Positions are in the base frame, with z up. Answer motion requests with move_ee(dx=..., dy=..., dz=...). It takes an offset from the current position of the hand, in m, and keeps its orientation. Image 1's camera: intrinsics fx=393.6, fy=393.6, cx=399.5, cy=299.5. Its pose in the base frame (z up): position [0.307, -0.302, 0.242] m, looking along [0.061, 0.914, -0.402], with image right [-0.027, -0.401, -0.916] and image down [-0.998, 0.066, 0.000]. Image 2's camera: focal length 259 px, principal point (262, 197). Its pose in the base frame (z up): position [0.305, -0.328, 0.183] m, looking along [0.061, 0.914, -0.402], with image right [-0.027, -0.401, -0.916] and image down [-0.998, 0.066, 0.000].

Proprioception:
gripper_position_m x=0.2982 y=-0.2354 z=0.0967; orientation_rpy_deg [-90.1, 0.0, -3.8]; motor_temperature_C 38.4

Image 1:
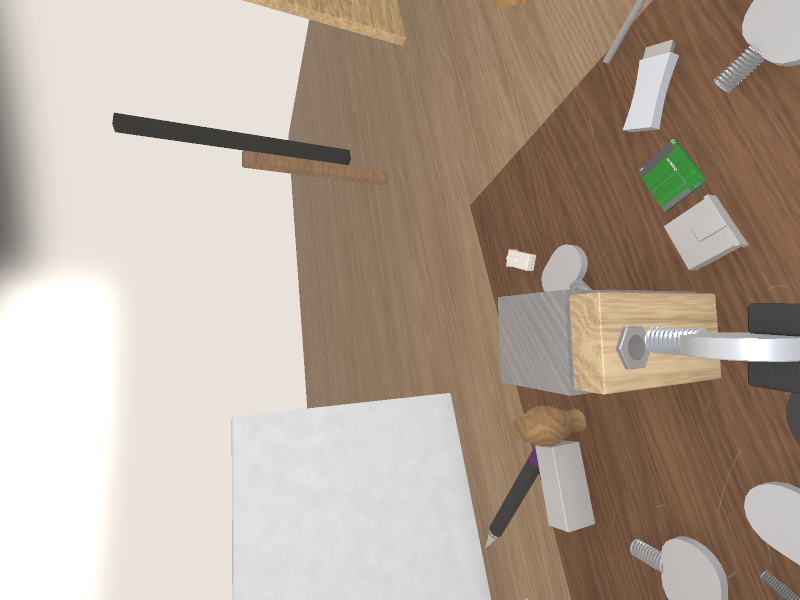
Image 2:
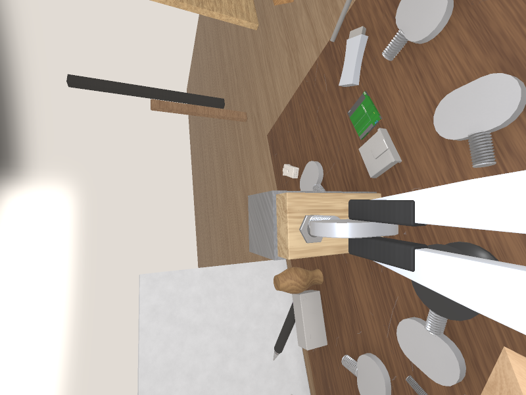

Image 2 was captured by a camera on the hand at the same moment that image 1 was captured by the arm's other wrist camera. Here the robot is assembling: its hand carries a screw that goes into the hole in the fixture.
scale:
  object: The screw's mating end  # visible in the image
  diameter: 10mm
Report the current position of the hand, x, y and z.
x=0.2982 y=-0.2354 z=0.0967
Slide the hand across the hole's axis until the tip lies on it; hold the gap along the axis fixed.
move_ee(dx=-0.0037, dy=0.0000, dz=-0.0070)
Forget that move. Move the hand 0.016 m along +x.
move_ee(dx=0.0160, dy=0.0000, dz=0.0000)
